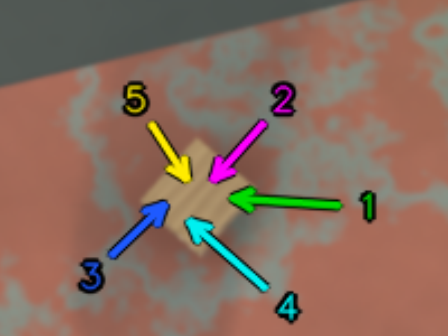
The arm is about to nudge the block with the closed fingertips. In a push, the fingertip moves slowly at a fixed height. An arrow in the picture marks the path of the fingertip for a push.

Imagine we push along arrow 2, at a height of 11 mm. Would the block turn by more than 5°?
No.
